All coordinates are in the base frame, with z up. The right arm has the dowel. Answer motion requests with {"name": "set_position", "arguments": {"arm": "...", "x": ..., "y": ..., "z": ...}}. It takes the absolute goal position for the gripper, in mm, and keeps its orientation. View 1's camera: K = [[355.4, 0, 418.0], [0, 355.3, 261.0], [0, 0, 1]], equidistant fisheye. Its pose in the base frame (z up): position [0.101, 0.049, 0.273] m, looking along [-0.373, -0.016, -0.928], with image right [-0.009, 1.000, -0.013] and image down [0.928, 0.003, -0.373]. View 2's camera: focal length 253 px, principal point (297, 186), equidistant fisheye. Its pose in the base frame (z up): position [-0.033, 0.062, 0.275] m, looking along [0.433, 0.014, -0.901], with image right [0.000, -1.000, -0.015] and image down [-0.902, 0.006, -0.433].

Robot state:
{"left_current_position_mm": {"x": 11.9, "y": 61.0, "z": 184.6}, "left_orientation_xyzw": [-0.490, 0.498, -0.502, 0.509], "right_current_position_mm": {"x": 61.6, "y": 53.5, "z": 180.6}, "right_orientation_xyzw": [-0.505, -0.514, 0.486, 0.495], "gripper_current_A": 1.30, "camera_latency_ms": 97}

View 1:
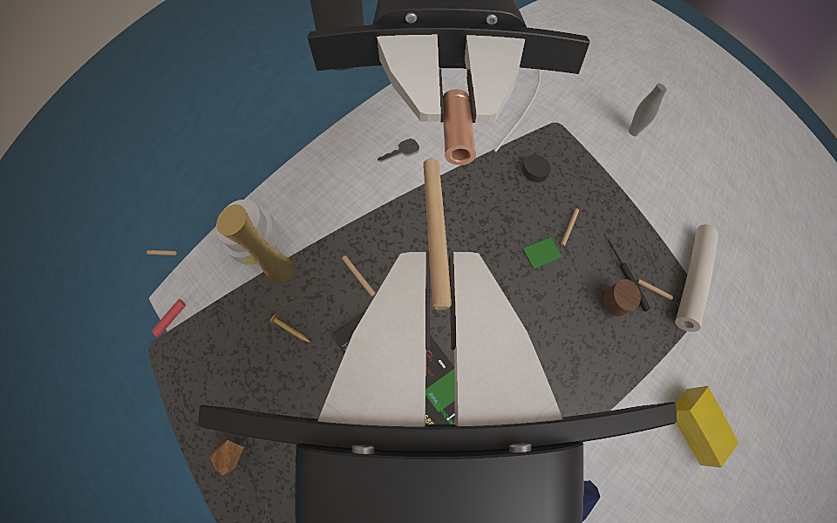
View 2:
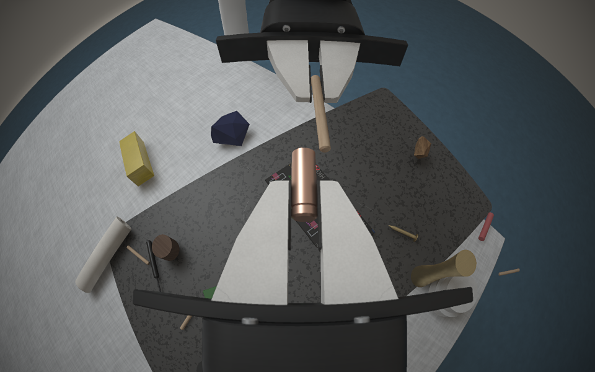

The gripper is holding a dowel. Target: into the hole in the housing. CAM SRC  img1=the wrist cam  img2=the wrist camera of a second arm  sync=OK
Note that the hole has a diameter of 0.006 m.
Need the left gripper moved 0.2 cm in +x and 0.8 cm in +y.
{"name": "set_position", "arguments": {"arm": "left", "x": 13.9, "y": 69.0, "z": 184.6}}
